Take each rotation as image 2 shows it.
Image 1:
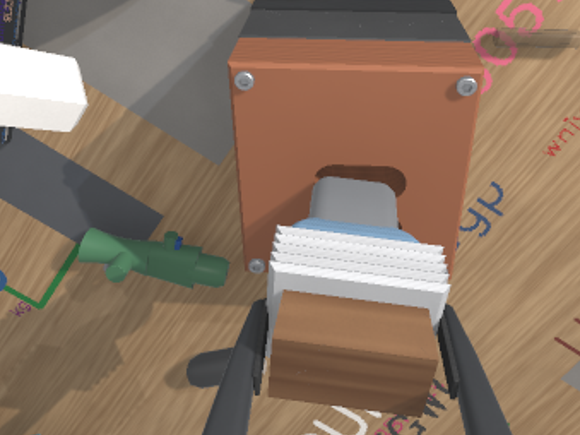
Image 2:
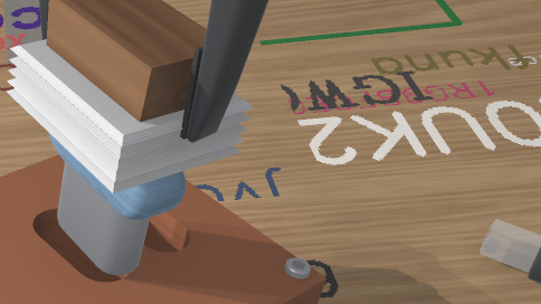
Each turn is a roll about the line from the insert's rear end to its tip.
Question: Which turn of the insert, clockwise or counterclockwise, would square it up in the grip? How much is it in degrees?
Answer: Counterclockwise, 5°
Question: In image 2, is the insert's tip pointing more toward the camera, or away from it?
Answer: Away
